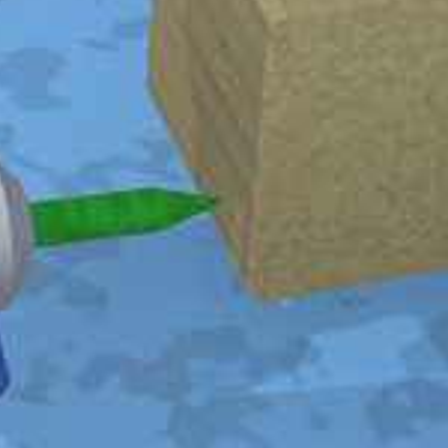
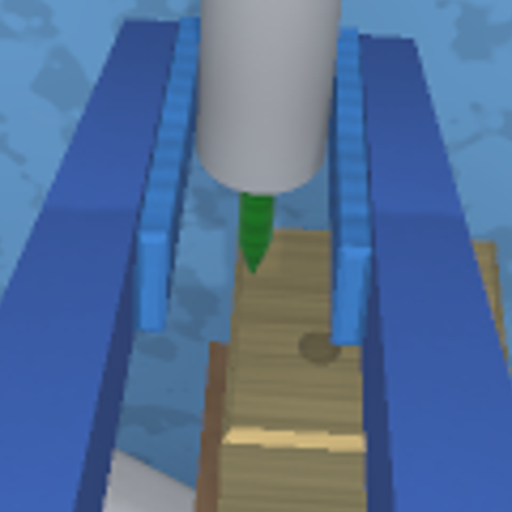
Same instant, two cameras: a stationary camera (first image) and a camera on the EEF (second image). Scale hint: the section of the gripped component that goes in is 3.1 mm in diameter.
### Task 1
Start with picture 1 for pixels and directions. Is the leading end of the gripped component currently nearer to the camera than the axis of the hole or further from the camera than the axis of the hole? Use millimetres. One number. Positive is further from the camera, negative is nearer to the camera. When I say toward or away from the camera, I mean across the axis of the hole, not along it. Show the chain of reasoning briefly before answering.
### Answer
Picture 1: tip at (220, 201), hole at (225, 66)
Picture 2: tip at (252, 272), hole at (319, 347)
Let g be the gap along the axis, d the offset away from picture 1's camera, and s the offset downward in picture 1
s ≈ 8.8 mm
In picture 1 it looks 1.8 mm out along the axis: 0.96 g + 0.28 d - 0.01 s = 1.8
In picture 2 it looks -6.6 mm across the axis (right is positive): 0.71 d - 0.71 s = -6.6
Solving: g = 2.1 mm, d = -0.5 mm
Answer: -0.5
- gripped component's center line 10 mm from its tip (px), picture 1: (77, 219)
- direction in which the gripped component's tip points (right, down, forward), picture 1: [0.95, -0.13, 0.29]
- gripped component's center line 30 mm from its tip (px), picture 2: (270, 17)
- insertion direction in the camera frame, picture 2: [-0.04, 0.81, 0.59]
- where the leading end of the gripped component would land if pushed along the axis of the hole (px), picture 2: (251, 288)
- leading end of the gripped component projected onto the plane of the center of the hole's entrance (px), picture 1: (249, 196)
